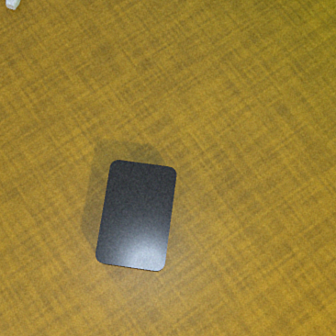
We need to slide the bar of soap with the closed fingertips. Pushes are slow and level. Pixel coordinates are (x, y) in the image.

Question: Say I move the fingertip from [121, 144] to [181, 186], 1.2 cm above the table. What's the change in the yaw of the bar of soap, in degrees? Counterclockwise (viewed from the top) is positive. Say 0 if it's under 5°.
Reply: -35
